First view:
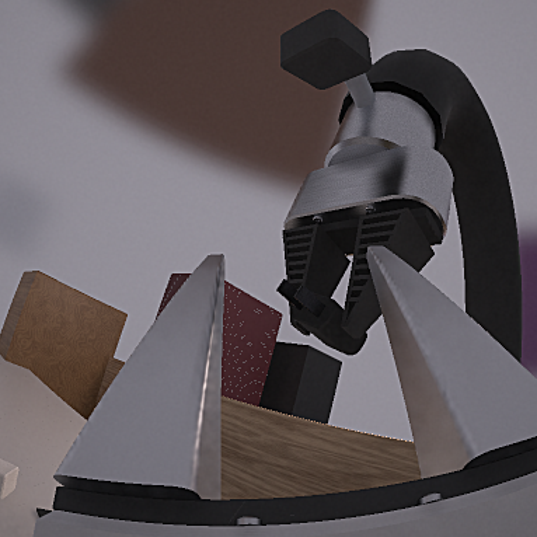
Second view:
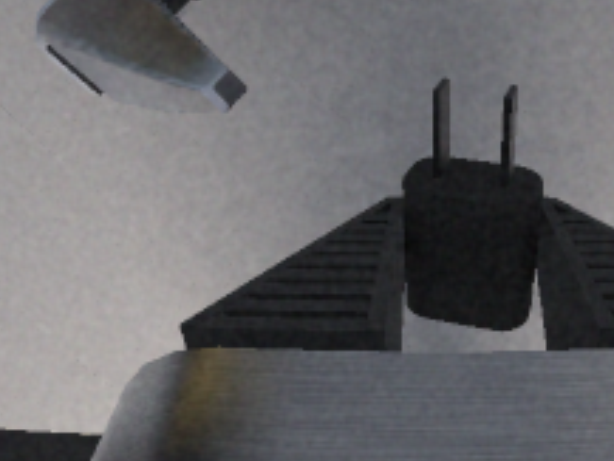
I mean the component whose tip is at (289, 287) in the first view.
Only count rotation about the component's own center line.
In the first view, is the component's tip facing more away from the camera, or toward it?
toward

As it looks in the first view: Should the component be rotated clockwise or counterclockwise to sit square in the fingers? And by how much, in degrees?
16 degrees counterclockwise
